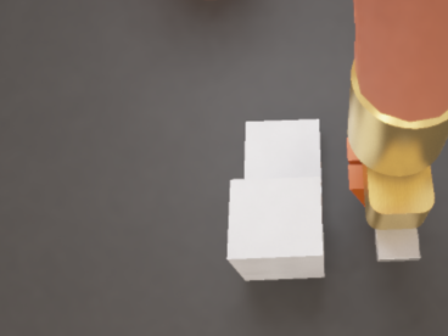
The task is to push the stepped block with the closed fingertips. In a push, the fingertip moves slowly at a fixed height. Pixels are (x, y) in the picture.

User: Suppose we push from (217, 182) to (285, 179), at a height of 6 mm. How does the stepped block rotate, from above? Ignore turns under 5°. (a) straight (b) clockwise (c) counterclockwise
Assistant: b
